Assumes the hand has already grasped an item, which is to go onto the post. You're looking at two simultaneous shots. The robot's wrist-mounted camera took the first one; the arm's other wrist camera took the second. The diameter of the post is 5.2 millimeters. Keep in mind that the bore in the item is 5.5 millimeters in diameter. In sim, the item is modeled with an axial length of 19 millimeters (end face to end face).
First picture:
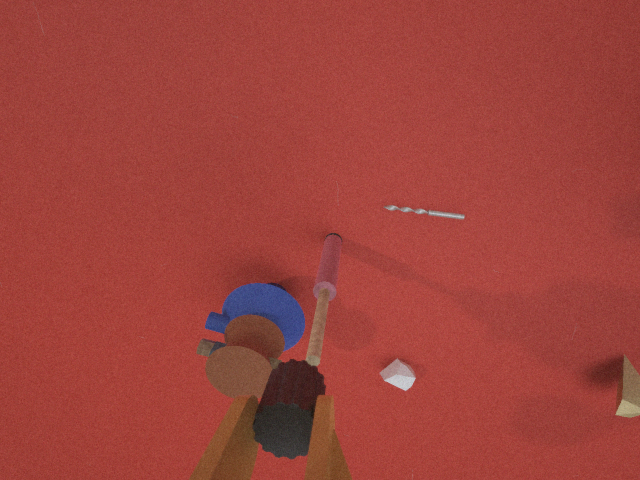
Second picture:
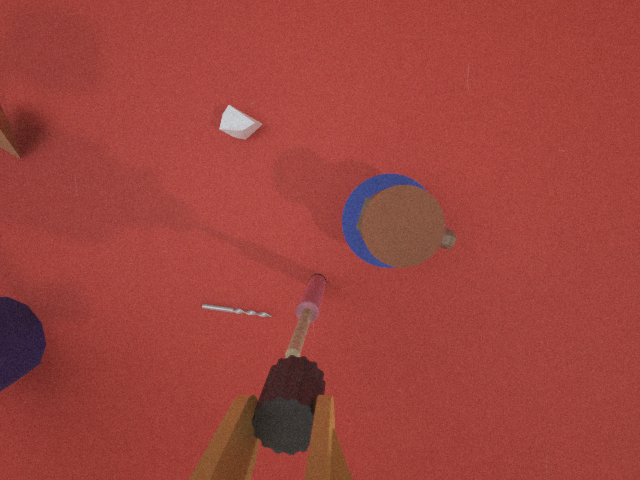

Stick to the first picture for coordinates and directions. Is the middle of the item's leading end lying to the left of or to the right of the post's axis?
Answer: Left
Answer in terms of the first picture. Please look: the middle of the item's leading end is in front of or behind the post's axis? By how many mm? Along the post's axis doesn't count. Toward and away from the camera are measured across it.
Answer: In front, 1.4 mm
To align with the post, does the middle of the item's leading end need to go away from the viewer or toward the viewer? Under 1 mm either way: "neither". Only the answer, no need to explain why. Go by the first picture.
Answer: Away
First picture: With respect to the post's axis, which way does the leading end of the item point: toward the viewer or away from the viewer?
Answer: Away
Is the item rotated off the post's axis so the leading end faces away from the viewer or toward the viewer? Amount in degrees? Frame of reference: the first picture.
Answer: Away, 8°
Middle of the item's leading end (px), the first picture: (297, 384)
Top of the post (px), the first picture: (312, 361)
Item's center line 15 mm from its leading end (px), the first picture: (288, 420)
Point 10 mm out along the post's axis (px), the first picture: (308, 382)
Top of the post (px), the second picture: (292, 355)
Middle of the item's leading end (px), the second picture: (296, 380)
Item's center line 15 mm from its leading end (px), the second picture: (287, 416)
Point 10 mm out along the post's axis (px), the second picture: (287, 369)
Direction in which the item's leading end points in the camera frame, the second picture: [0.07, -0.25, 0.97]
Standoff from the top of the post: 12.7 mm
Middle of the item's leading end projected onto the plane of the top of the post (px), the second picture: (301, 361)
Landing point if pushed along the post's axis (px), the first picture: (303, 355)
